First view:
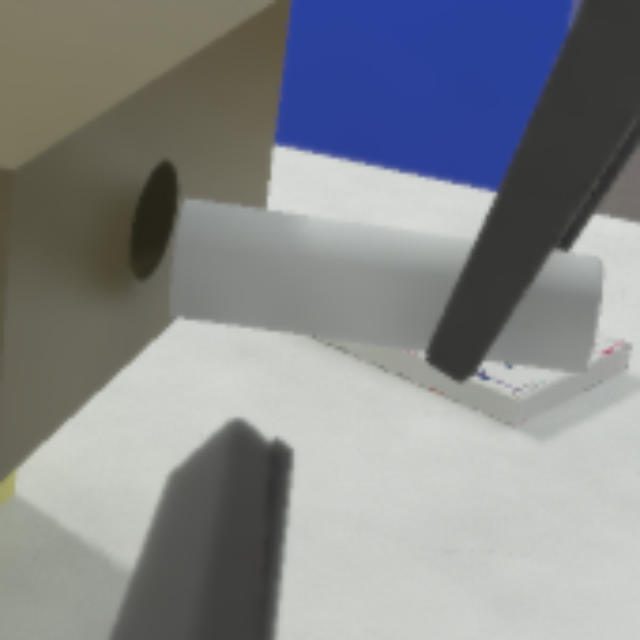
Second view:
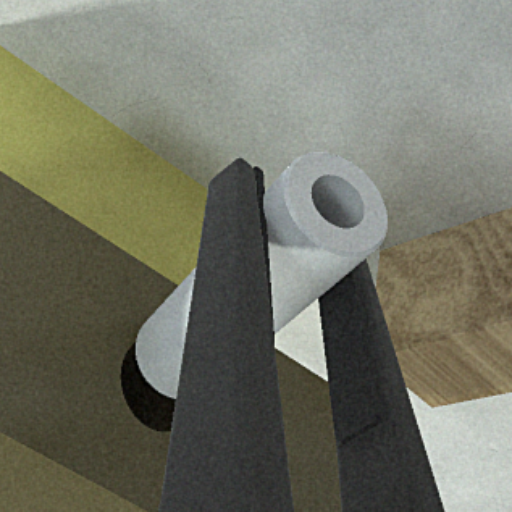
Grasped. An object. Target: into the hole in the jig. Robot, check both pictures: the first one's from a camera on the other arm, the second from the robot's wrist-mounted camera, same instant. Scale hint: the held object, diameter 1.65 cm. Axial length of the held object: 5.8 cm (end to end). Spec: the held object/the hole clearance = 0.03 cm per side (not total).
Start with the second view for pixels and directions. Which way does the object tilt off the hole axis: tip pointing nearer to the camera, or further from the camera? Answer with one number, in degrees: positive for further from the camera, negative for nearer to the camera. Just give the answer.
10
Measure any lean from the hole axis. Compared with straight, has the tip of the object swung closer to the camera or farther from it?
farther
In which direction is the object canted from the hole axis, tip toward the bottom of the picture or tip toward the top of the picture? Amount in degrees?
down, 10°
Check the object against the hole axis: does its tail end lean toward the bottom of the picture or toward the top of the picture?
up
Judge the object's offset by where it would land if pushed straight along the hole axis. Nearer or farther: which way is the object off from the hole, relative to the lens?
Farther
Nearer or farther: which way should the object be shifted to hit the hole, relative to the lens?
Nearer
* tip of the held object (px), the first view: [178, 257]
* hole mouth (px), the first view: [154, 221]
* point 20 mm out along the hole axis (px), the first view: [291, 254]
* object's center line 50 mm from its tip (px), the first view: [536, 307]
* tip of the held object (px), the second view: [178, 354]
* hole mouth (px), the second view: [159, 382]
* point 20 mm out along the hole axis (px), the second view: [229, 354]
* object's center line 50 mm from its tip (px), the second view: [310, 227]
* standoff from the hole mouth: 3.9 mm
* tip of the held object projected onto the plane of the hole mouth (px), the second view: [165, 359]
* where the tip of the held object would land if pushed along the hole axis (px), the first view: [152, 251]
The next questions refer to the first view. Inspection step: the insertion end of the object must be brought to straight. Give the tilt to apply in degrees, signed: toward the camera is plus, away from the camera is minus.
-13°
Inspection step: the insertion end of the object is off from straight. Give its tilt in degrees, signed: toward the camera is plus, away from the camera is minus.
13°
